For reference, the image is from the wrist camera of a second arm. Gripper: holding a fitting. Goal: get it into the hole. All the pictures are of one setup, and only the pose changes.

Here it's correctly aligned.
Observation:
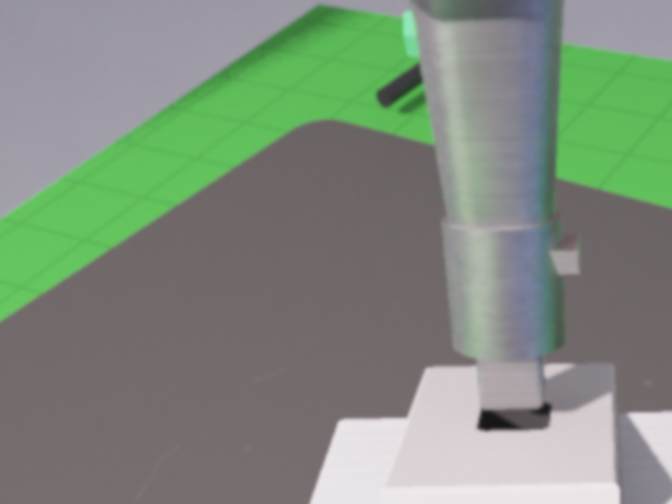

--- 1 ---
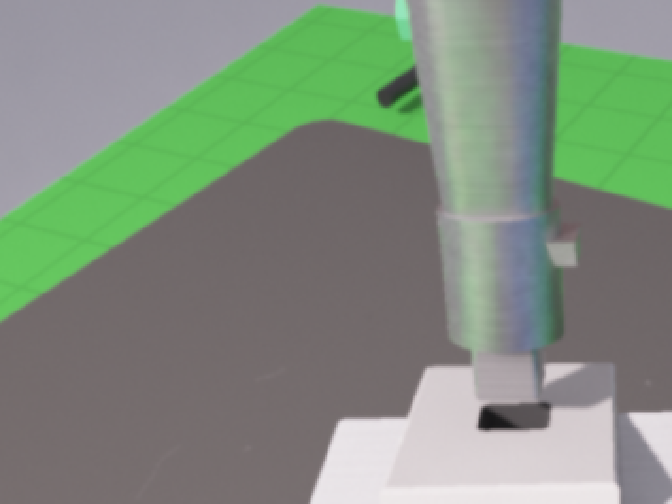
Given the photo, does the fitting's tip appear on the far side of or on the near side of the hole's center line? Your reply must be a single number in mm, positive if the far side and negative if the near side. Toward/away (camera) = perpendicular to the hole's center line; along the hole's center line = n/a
-1.9

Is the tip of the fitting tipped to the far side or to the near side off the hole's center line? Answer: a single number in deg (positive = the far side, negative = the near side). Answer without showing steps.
2

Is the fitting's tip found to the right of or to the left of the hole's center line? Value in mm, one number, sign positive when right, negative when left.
-0.2

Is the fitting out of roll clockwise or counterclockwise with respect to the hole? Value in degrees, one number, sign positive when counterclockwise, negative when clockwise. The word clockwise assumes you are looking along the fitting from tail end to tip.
-4
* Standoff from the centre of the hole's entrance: 4.4 mm

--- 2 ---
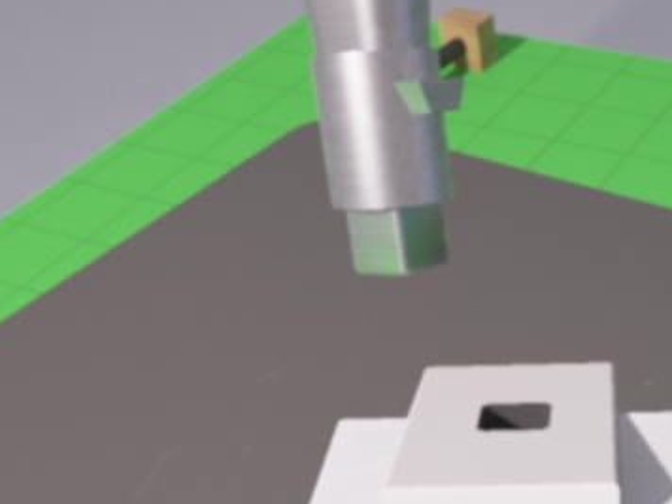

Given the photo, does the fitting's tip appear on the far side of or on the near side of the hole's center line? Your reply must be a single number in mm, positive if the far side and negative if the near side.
-4.3

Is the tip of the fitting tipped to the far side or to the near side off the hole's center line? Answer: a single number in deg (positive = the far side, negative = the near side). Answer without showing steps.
-7

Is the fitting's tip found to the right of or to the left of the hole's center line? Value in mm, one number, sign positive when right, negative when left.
-11.5

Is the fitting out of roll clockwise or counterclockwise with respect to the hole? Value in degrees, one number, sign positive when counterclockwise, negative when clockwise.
-32
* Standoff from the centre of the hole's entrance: 20.4 mm

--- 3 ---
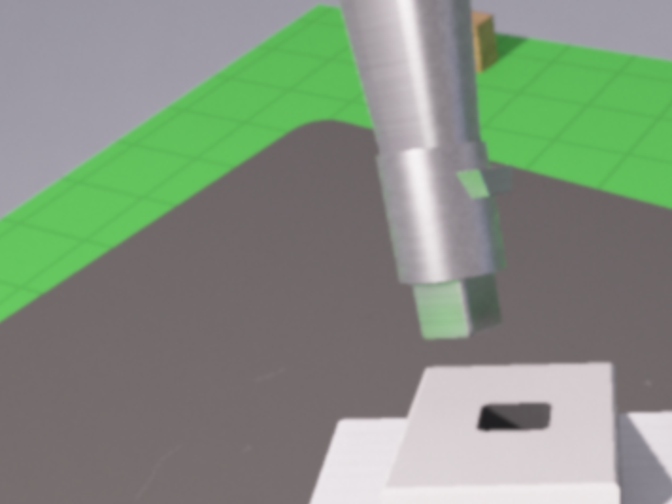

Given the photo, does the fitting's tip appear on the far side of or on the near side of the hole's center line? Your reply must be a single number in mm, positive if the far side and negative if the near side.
7.2

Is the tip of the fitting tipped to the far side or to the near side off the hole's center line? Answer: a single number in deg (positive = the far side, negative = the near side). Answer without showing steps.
-10

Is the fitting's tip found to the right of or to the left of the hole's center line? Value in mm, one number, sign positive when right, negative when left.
-5.6

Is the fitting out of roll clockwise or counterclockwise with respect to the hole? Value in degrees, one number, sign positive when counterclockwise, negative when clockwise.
-27
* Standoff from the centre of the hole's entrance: 8.9 mm

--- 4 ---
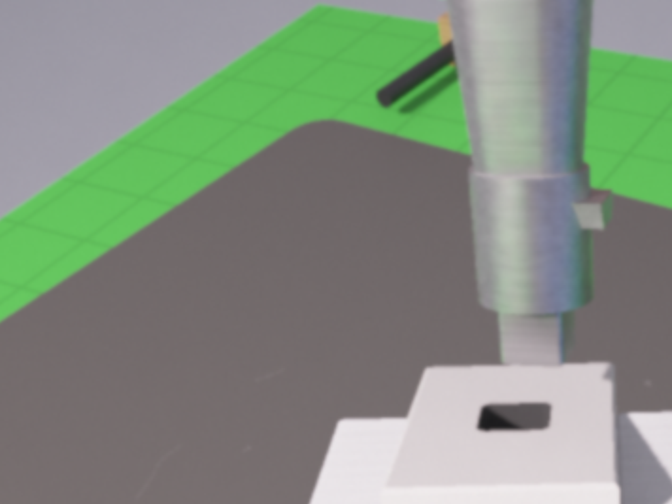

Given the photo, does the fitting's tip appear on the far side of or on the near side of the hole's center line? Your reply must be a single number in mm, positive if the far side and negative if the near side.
-0.5

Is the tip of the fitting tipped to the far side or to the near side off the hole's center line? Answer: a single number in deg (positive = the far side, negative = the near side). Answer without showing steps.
0

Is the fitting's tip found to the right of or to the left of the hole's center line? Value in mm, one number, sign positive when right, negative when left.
3.4

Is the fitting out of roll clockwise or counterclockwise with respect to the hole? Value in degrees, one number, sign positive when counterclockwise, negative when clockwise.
-11
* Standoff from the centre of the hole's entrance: 7.9 mm
